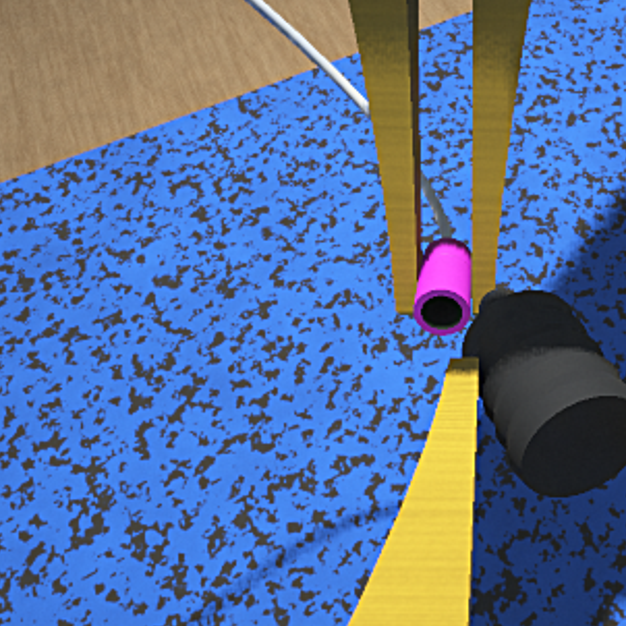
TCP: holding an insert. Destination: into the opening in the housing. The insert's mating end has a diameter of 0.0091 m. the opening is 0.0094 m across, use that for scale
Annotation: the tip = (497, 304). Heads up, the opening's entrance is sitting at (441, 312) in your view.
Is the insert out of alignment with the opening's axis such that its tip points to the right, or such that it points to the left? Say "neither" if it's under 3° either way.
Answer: left
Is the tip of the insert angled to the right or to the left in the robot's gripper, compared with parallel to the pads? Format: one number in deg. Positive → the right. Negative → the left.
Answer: -19
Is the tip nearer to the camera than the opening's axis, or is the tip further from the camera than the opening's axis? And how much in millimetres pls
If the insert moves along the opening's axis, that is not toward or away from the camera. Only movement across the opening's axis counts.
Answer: nearer, 5 mm
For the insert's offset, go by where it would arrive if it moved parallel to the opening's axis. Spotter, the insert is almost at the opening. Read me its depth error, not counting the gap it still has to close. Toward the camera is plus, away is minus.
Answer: +5 mm
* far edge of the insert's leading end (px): (496, 320)
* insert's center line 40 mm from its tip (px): (572, 429)
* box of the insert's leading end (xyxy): [478, 288, 515, 321]
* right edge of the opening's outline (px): (462, 314)
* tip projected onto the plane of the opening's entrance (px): (497, 297)
